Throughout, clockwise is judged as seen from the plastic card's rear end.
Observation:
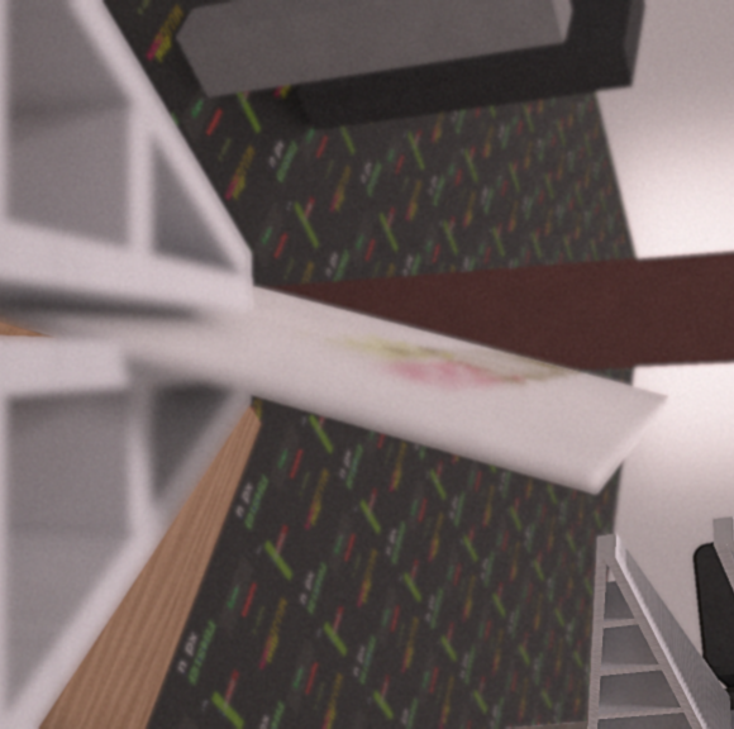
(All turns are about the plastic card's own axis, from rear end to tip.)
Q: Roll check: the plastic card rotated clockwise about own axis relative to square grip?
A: Yes
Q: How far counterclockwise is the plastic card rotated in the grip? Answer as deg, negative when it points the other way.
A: -15
